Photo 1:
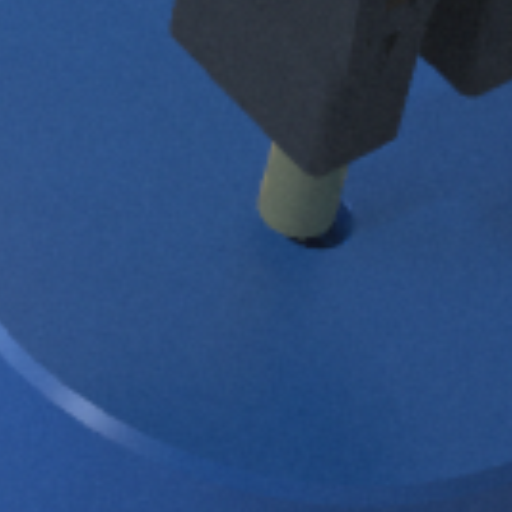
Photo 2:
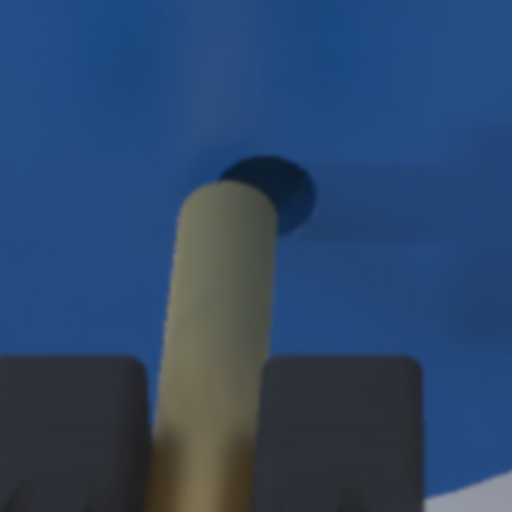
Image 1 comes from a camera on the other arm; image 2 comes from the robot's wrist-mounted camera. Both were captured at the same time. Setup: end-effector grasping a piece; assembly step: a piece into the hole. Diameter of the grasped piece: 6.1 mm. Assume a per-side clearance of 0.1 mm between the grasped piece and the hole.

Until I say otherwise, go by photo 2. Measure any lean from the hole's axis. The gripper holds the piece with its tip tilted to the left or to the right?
The tip is tilted to the right.
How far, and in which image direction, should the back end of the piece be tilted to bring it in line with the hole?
2° to the right
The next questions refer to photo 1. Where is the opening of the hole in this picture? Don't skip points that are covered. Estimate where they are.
[314, 216]
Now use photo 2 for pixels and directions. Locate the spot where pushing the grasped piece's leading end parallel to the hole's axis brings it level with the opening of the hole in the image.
[229, 199]
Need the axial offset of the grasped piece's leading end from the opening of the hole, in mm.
1.8 mm
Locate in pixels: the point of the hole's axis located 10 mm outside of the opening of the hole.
[264, 303]
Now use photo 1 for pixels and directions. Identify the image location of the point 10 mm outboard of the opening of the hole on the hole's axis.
[340, 130]
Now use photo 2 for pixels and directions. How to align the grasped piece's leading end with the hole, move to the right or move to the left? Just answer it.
right
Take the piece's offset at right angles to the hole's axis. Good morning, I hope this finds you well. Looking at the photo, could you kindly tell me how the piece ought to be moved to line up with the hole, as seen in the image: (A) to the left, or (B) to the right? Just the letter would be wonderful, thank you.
B
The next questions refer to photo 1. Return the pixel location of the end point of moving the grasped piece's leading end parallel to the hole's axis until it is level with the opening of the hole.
[291, 226]
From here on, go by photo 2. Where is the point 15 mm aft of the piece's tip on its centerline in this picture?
[213, 380]
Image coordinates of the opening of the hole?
[265, 200]
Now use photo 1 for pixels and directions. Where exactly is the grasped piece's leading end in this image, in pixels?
[295, 211]
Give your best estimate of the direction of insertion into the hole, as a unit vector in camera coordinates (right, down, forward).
[-0.20, 0.65, 0.73]
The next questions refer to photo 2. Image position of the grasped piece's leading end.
[228, 217]
